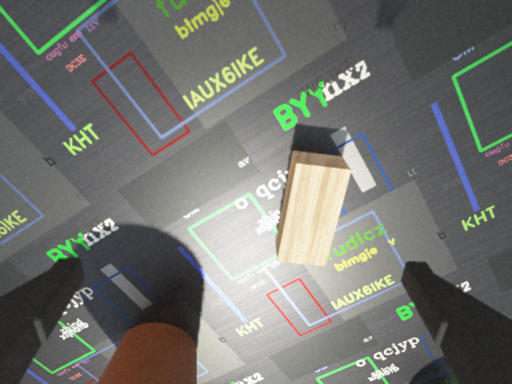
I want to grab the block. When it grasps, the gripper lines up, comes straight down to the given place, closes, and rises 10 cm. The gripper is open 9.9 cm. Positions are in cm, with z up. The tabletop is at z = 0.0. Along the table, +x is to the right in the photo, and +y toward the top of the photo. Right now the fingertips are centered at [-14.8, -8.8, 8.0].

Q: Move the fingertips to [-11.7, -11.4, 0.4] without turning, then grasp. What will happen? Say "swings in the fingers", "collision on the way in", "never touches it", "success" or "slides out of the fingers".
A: success

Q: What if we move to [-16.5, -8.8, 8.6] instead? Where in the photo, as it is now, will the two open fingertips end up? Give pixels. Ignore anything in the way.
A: [17, 280] and [353, 283]

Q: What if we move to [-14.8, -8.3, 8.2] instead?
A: [77, 257] and [407, 261]

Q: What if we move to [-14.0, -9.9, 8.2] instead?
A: [112, 298] and [420, 301]

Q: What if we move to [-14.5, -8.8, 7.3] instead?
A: [102, 252] and [402, 255]

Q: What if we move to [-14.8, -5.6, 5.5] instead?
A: [95, 142] and [390, 148]

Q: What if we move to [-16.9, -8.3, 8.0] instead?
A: [10, 257] and [337, 260]

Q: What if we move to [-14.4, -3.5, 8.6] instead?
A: [40, 96] and [467, 106]

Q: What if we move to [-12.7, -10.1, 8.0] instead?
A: [155, 300] and [455, 303]
